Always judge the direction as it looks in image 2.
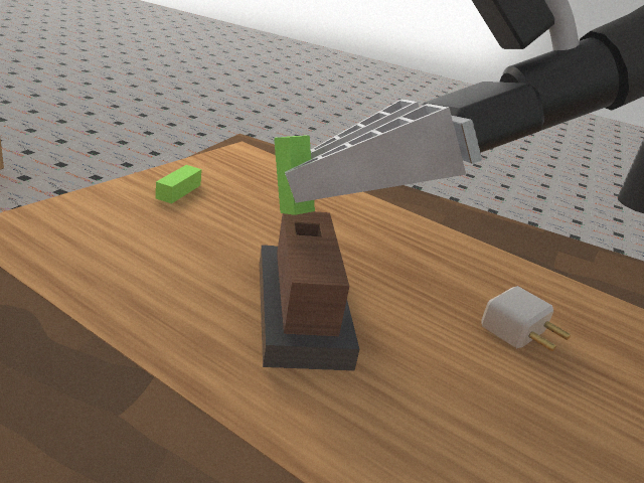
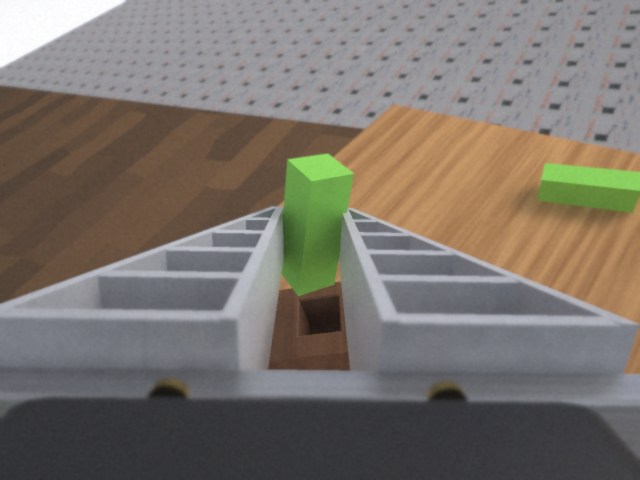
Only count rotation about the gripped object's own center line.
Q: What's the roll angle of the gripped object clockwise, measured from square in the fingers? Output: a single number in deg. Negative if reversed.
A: -30.9
